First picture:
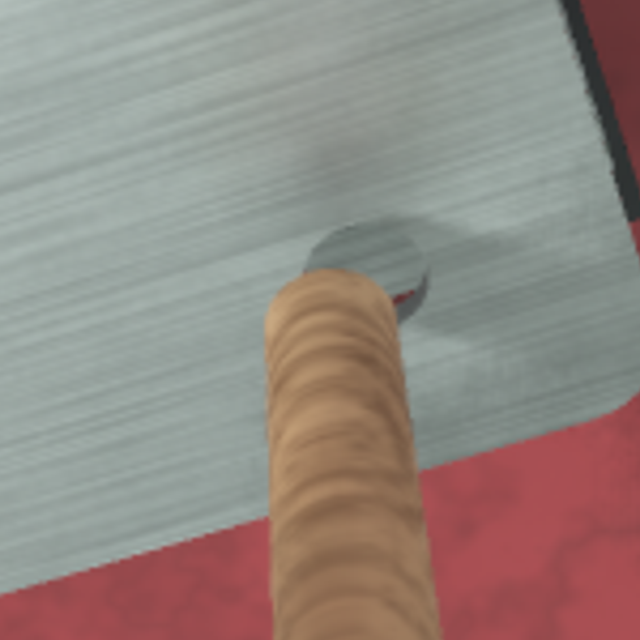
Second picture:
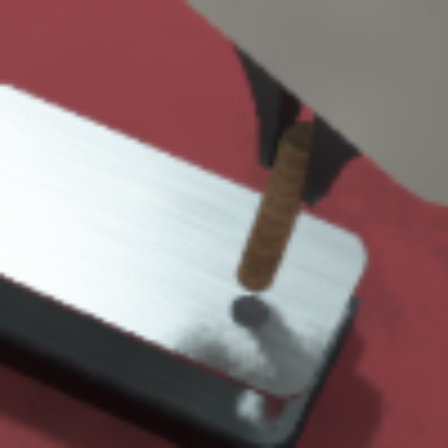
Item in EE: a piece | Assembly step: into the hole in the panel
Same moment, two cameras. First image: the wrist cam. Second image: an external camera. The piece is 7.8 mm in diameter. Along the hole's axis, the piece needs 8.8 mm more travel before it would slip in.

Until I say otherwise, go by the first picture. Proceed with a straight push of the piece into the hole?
No. Tilt the piece's rear end 2° to the left, pivoting on its tip. Move the piece 2.2 mm to the right and 2.4 mm away from the viewer. Then slide it straight in.
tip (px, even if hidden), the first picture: (330, 322)
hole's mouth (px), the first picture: (365, 279)
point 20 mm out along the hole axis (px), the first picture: (374, 470)
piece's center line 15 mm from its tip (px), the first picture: (343, 474)
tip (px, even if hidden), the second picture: (254, 276)
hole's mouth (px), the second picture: (249, 312)
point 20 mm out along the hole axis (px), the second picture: (263, 263)
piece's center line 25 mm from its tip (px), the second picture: (276, 215)
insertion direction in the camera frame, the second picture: [-0.02, 0.51, 0.86]
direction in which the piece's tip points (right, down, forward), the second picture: [-0.06, 0.49, 0.87]
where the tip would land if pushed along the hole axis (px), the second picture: (248, 297)
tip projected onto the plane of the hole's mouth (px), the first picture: (329, 247)
